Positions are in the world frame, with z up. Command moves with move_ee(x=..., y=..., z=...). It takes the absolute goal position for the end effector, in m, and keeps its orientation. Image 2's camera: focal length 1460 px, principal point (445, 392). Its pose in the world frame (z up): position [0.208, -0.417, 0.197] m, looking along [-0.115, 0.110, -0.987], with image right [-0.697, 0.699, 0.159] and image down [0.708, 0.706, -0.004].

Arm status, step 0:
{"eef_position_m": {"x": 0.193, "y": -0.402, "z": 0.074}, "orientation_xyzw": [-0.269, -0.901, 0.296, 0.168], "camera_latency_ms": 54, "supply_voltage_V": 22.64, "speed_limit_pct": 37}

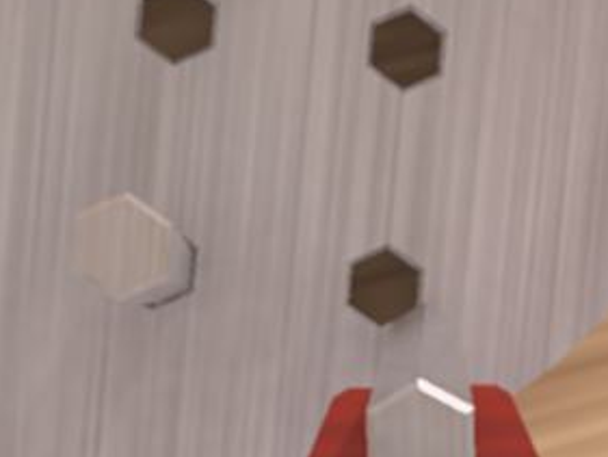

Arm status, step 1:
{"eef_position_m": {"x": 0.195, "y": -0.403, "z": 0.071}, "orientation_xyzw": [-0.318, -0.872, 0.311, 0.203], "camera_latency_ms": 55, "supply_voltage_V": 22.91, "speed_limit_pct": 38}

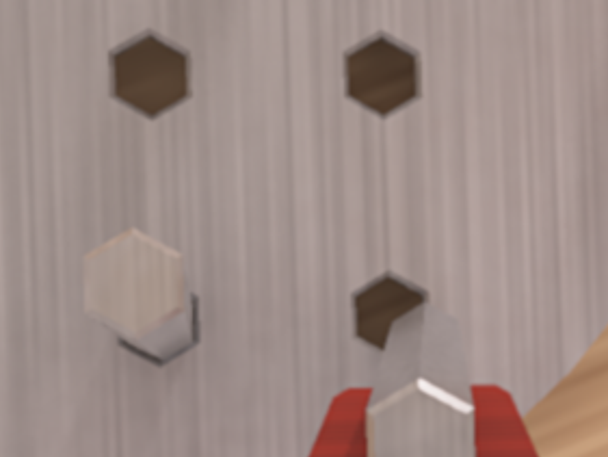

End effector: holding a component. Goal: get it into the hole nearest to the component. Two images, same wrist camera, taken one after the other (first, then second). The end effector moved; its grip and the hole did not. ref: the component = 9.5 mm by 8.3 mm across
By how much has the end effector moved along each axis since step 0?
{"x": 0.002, "y": -0.001, "z": -0.003}
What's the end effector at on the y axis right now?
-0.403
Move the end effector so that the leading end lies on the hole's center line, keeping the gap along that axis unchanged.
move_ee(x=0.195, y=-0.408, z=0.071)
